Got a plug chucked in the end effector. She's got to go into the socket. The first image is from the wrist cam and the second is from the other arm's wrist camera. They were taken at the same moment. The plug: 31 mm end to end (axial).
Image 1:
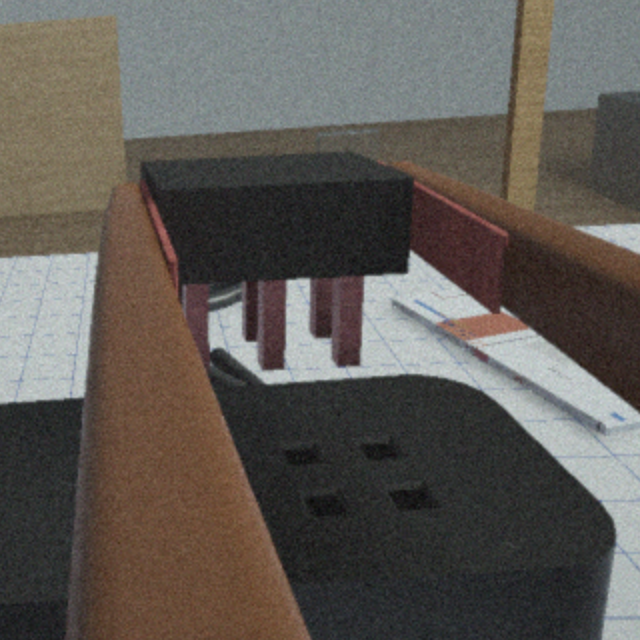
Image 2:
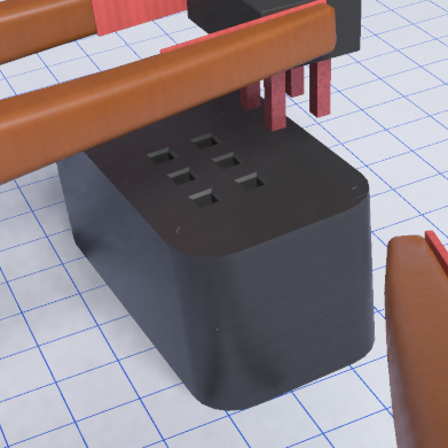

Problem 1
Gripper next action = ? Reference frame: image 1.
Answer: Swing the plug's upper end 4° towards the camera, pivoting on its leading end. Move the plug 7.6 mm right and 19.3 mm towards the camera. Then slide it straight in.

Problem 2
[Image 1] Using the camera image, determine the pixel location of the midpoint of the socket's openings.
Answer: (312, 476)

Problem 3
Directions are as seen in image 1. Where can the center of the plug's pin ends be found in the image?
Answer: (262, 351)

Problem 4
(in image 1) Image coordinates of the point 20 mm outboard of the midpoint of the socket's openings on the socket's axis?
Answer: (313, 353)

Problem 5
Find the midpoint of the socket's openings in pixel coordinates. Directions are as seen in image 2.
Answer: (206, 168)

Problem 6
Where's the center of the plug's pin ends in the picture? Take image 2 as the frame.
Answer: (272, 99)

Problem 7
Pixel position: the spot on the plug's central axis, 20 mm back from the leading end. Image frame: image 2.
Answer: (270, 20)

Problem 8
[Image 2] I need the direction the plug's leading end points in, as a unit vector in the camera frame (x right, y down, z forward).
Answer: [0.03, 0.79, 0.61]

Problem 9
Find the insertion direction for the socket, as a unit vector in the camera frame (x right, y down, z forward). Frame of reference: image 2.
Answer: [0.10, 0.79, 0.60]

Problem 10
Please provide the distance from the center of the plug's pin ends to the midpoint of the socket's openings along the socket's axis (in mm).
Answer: 10.5 mm

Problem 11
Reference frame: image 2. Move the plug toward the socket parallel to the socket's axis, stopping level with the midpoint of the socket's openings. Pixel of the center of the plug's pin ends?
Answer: (276, 137)

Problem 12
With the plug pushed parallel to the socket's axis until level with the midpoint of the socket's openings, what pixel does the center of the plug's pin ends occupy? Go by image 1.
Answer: (262, 406)

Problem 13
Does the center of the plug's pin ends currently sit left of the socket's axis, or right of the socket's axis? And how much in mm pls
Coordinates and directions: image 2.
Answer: Right, 17.7 mm

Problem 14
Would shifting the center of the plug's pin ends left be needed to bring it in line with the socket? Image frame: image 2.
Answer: Yes
